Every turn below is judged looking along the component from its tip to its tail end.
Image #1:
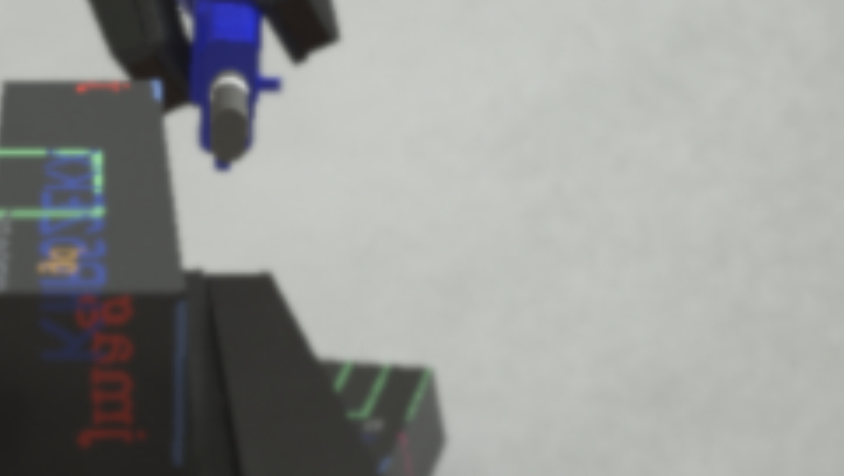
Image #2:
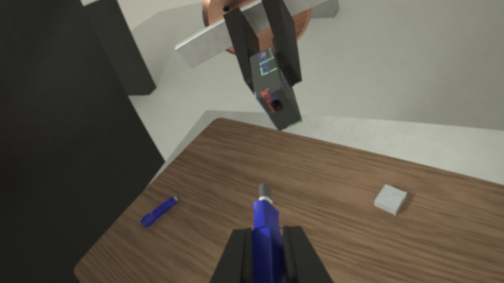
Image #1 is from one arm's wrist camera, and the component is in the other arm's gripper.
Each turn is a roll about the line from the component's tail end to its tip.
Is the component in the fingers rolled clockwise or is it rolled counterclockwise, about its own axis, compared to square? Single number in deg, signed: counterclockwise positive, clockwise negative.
-27
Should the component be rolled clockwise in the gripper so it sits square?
No
